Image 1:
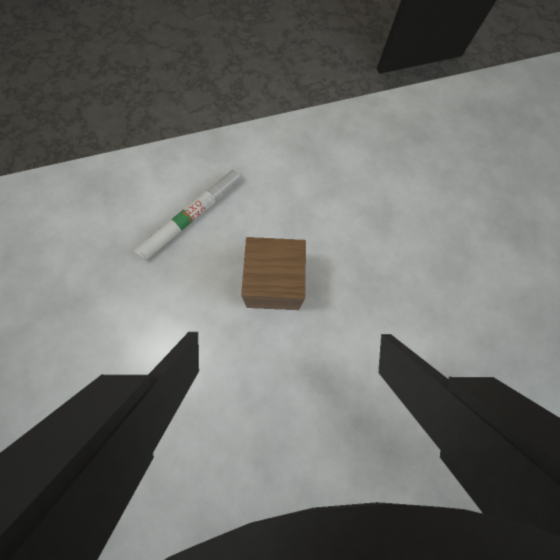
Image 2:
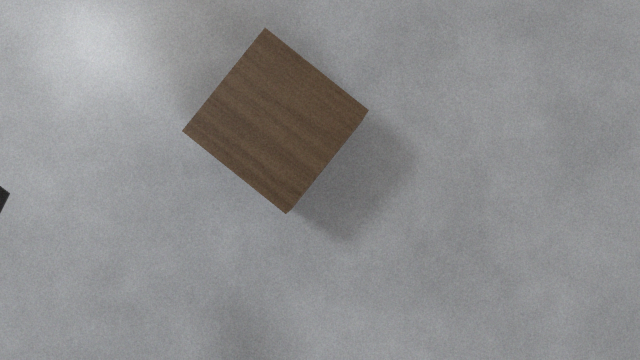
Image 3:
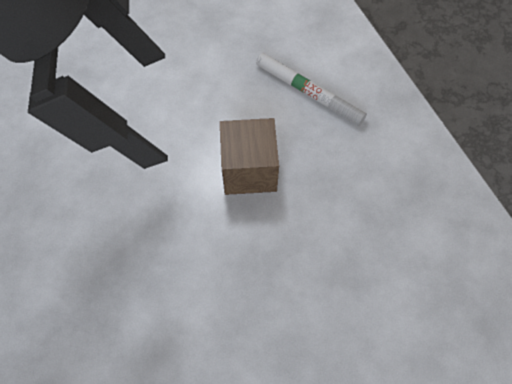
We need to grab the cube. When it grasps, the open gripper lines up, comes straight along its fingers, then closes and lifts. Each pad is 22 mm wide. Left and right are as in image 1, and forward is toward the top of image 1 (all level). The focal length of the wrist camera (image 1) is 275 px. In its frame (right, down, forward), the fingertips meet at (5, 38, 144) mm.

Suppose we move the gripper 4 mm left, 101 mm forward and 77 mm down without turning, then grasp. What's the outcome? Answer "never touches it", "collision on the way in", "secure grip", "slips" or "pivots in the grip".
secure grip

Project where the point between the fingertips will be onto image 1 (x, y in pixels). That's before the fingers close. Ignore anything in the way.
(278, 240)

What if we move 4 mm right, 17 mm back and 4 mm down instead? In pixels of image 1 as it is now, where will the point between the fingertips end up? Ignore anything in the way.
(297, 386)

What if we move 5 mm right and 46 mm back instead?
(301, 451)
